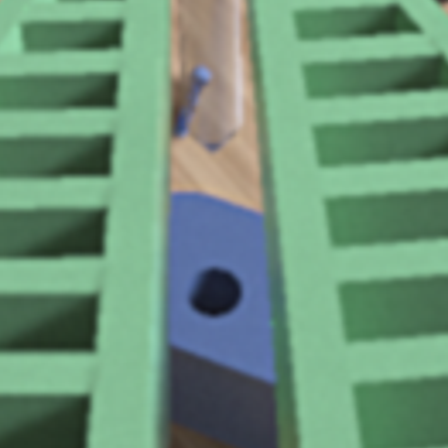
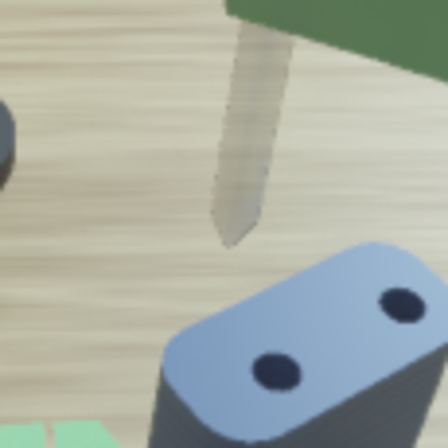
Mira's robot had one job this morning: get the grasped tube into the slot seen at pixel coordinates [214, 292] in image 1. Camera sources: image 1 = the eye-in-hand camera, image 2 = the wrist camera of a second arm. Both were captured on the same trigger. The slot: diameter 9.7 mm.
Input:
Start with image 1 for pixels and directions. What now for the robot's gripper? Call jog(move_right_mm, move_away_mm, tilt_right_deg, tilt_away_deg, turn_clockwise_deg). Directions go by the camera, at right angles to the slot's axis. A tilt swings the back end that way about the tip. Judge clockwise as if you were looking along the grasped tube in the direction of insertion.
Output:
jog(-0.8, -14.4, 0, 0, 0)
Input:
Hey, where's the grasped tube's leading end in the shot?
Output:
(213, 147)
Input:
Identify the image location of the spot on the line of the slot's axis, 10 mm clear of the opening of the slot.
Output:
(213, 266)
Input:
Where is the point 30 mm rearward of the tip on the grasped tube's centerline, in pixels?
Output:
(209, 36)
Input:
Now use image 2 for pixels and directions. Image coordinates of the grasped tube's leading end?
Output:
(228, 243)
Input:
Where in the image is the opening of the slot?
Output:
(277, 372)
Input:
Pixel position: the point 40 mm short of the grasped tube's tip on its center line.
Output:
(261, 64)
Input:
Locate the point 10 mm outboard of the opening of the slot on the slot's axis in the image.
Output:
(286, 336)
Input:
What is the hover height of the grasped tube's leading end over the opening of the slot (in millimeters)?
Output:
25 mm
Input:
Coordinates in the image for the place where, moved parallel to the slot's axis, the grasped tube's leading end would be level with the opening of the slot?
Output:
(210, 337)
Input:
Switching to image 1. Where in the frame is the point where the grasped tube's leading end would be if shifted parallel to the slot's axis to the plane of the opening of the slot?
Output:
(216, 219)
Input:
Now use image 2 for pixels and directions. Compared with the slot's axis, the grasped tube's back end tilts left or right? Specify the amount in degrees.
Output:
0°
